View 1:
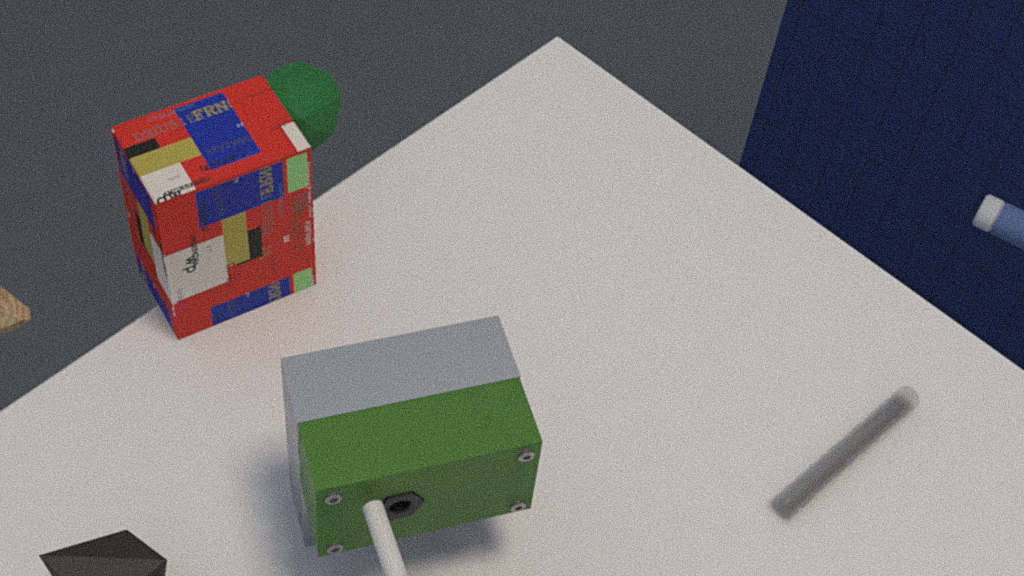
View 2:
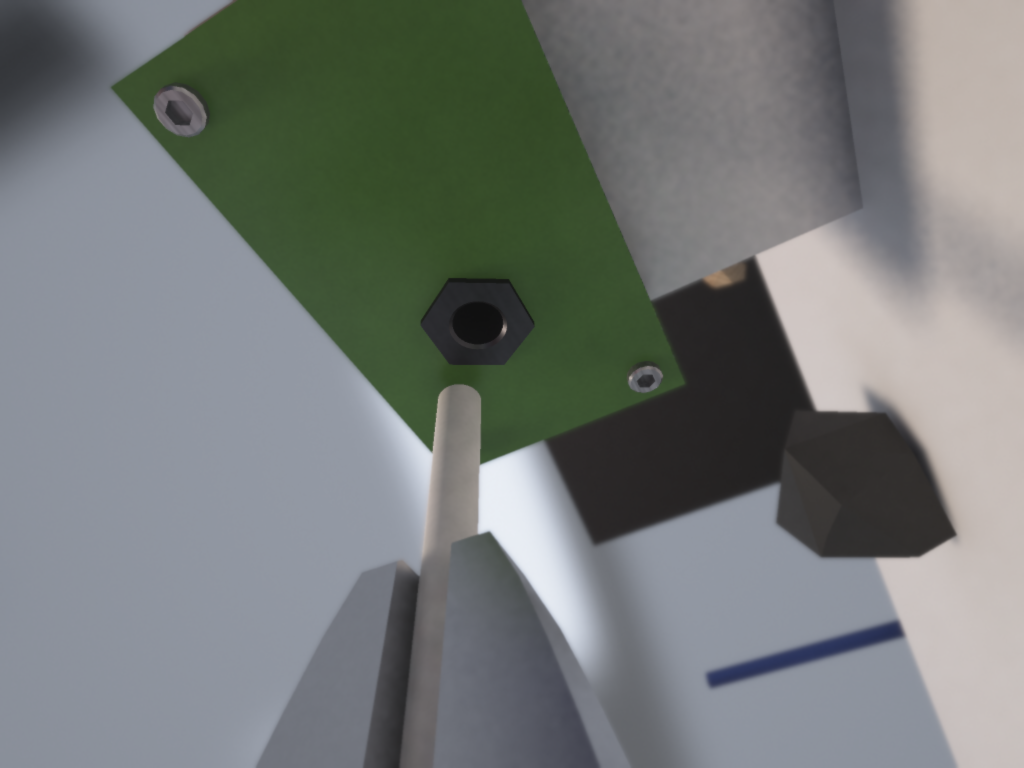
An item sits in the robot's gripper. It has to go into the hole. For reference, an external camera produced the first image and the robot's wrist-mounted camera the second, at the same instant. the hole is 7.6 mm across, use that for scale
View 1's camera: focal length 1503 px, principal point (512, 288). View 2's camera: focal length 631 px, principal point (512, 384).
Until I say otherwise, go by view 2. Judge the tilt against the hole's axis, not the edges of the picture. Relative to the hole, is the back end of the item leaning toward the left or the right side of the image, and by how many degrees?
Toward the left side, 2 degrees
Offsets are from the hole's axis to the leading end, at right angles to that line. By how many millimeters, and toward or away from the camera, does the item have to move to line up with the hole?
13.0 mm toward the camera.
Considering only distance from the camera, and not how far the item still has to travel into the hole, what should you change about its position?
Move it closer to the camera
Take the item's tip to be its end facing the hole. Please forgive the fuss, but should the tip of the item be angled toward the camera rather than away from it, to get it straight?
Yes
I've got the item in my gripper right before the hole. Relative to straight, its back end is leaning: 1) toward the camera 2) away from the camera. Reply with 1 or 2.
1
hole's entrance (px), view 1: (400, 507)
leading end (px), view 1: (372, 506)
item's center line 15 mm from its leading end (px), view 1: (386, 545)
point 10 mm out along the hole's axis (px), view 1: (407, 533)
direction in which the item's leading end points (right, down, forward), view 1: [-0.34, -0.76, 0.56]
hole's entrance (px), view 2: (478, 325)
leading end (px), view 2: (459, 401)
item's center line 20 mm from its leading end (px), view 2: (453, 496)
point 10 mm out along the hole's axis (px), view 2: (479, 368)
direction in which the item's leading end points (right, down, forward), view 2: [-0.03, -0.61, 0.79]
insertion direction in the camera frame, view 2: [-0.06, -0.64, 0.76]
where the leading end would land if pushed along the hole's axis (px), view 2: (459, 392)
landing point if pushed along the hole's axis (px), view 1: (371, 500)
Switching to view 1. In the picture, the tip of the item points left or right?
left
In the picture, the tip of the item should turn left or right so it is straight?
right
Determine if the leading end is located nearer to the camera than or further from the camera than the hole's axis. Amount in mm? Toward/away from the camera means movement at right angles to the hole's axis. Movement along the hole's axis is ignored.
nearer, 10.2 mm
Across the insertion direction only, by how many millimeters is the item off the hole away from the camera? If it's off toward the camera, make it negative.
-10.2 mm
